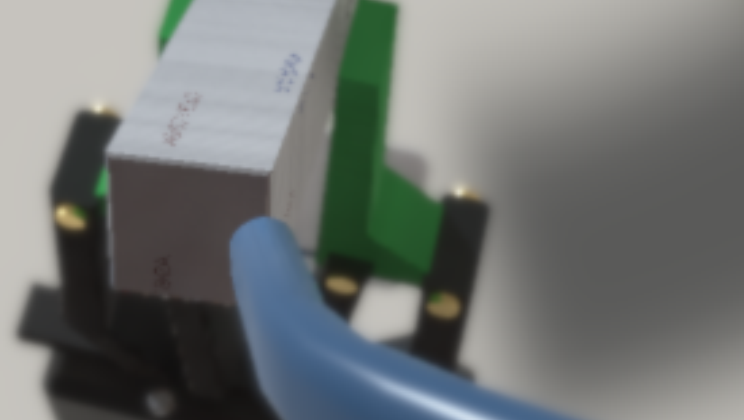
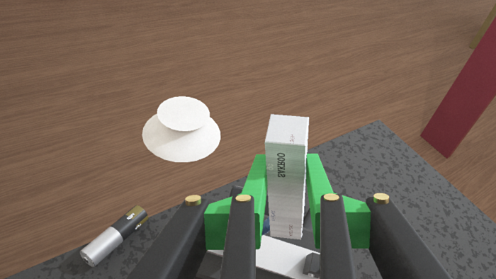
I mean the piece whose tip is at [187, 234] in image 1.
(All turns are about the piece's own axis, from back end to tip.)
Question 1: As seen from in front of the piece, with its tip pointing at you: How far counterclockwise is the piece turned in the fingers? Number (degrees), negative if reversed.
7
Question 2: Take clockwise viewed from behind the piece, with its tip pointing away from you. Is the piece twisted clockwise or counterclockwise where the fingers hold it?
clockwise
